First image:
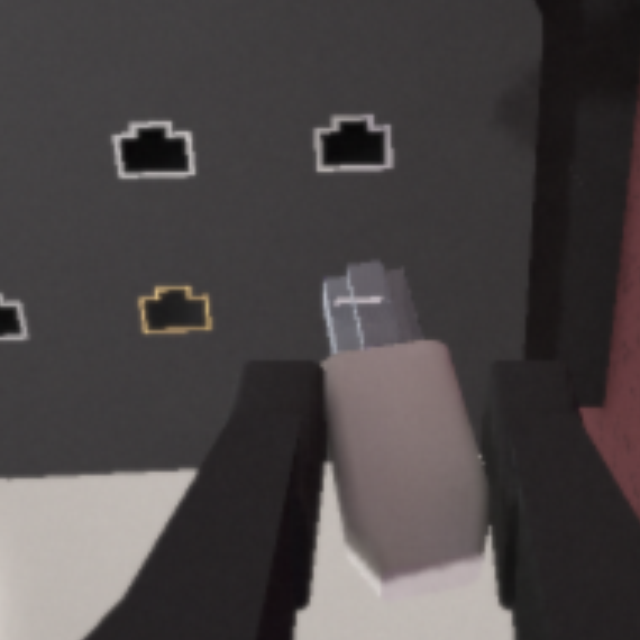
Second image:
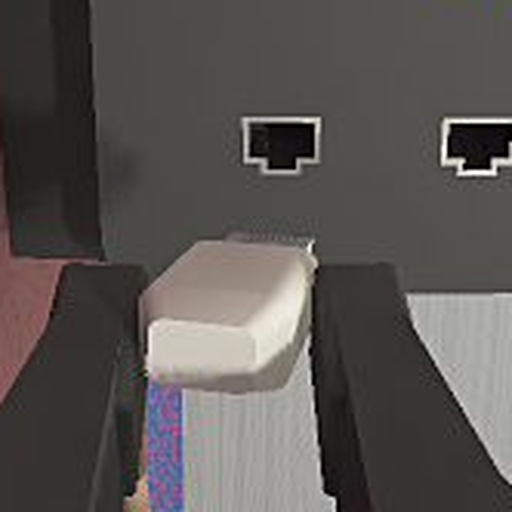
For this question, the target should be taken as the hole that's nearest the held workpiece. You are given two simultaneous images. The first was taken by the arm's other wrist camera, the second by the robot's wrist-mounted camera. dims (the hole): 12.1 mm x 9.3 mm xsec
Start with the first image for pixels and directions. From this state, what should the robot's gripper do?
Swing the held workpiece's rear end 8° to the left and 13° nearer to the camera, pivoting on its tip. Shift the held workpiece 1 mm to the left. Then guide it straight in.

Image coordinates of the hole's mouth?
(353, 148)

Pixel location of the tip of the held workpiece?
(363, 288)

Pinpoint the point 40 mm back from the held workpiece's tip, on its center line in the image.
(424, 547)

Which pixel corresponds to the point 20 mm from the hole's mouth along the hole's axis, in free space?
(355, 201)

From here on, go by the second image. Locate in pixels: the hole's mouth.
(281, 140)

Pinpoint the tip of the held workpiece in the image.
(271, 257)

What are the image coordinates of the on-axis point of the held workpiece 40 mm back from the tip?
(208, 346)

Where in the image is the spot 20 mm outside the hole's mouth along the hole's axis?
(279, 183)

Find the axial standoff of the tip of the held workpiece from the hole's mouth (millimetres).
46 mm

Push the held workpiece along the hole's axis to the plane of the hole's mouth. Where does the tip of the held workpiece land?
(277, 142)

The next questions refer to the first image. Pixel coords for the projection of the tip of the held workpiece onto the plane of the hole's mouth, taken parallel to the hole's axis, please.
(357, 146)
